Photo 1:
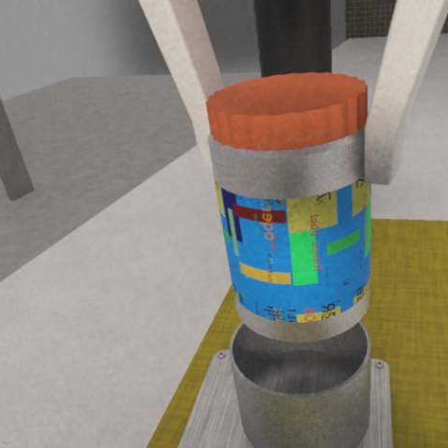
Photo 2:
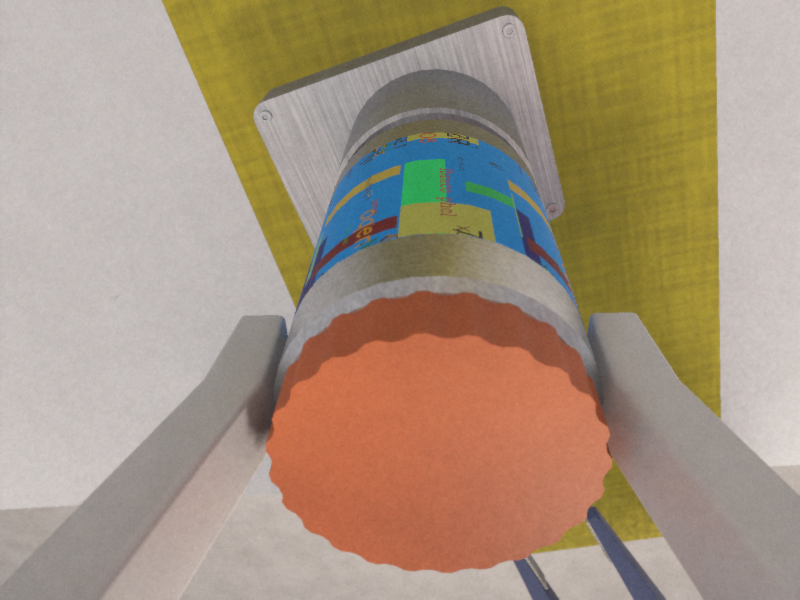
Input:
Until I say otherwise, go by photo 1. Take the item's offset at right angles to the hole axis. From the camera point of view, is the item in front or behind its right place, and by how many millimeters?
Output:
Behind, 5.8 mm

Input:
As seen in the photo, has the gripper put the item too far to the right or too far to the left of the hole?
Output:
It has put it too far to the right.

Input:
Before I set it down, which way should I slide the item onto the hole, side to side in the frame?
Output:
Left

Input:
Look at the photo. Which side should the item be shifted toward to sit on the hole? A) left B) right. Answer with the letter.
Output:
A
